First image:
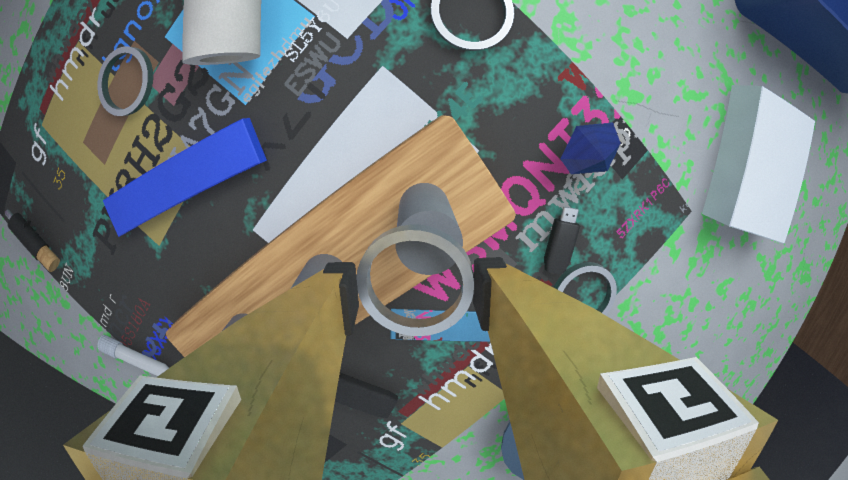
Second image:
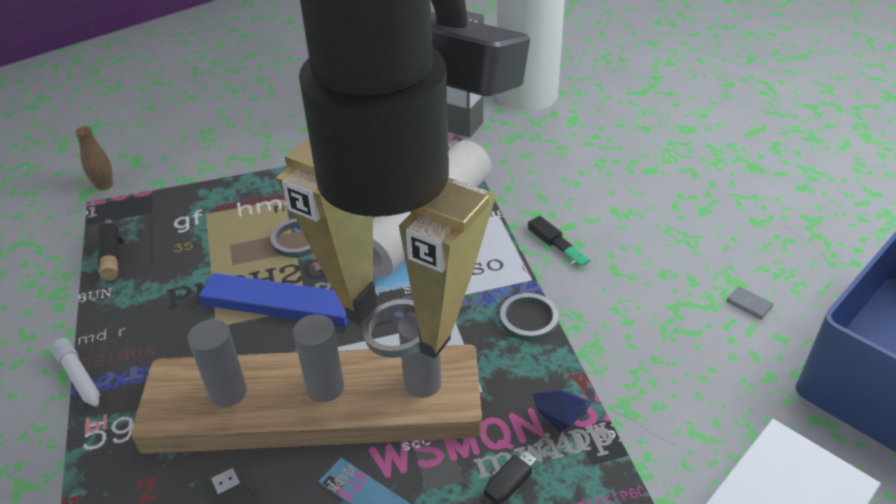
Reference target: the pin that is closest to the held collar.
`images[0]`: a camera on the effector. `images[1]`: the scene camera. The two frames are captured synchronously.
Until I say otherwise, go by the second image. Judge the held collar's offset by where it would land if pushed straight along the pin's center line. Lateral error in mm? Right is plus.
-10 mm
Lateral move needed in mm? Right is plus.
10 mm
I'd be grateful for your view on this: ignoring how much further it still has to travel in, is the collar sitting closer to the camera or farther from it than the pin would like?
closer
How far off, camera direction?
6 mm too close to the camera.
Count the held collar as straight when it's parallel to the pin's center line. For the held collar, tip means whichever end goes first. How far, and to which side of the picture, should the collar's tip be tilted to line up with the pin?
7° to the left
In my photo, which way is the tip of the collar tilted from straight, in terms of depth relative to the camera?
Toward the camera
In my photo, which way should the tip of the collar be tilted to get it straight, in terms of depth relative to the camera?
Away from the camera
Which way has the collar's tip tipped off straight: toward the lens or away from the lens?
Toward the lens, by 3°.
